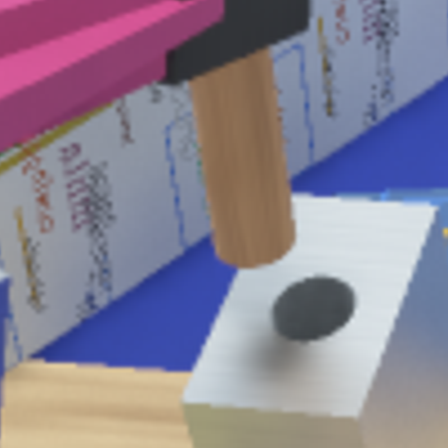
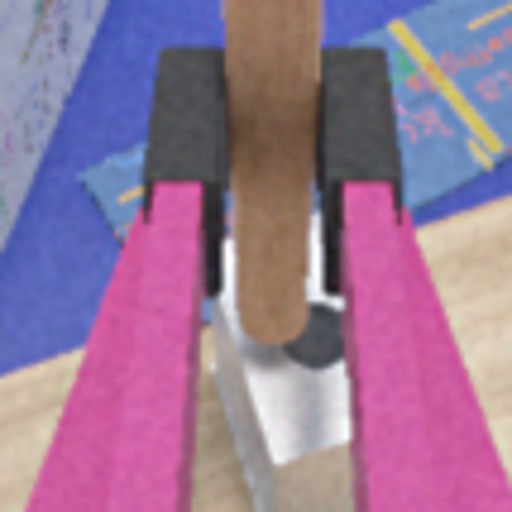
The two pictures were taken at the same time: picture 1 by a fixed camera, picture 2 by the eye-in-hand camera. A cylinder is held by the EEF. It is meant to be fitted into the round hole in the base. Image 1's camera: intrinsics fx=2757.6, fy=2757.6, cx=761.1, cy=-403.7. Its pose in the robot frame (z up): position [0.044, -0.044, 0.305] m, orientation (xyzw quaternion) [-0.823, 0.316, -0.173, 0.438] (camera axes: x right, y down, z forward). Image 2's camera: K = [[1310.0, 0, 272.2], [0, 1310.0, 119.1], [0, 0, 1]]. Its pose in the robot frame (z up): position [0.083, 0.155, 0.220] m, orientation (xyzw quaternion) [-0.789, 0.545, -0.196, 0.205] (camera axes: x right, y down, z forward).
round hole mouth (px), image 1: x=313, y=308
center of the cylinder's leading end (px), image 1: x=255, y=240
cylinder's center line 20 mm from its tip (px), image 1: x=235, y=106
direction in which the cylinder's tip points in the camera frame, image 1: [0.03, 0.88, 0.47]
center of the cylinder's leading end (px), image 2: x=271, y=312
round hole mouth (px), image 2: x=317, y=335
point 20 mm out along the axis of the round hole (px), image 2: x=321, y=276
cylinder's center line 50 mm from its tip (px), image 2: x=272, y=79
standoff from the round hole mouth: 9 mm
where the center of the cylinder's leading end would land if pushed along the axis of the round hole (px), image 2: x=271, y=337
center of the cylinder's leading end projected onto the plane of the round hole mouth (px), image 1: x=269, y=293
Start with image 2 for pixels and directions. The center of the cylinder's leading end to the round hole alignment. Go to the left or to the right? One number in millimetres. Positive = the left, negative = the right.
-6
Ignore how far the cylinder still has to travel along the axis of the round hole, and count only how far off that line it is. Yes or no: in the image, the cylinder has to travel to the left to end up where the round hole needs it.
No
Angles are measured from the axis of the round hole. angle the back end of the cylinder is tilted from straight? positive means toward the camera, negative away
-6°
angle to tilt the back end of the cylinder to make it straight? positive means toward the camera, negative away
+6°
